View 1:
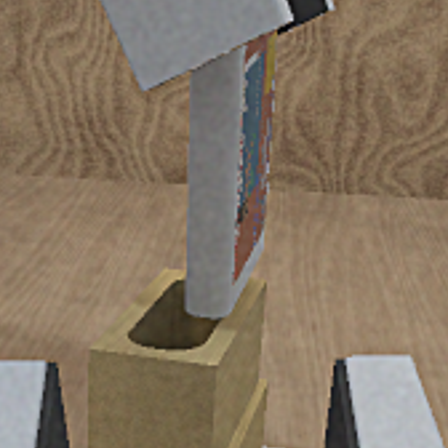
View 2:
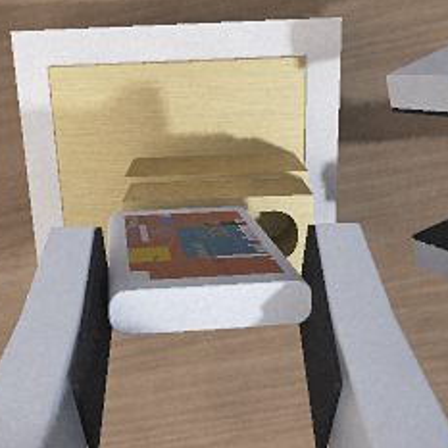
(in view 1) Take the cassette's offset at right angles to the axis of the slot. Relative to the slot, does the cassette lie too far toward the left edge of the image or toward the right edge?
It lies too far toward the right edge.
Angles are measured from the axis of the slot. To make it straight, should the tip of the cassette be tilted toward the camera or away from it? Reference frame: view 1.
The tip should be tilted 7° toward the camera.
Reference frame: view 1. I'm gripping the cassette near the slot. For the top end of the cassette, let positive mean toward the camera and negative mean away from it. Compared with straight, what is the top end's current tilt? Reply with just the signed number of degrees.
7
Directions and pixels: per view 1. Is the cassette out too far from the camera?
Yes
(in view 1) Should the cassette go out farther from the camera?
No
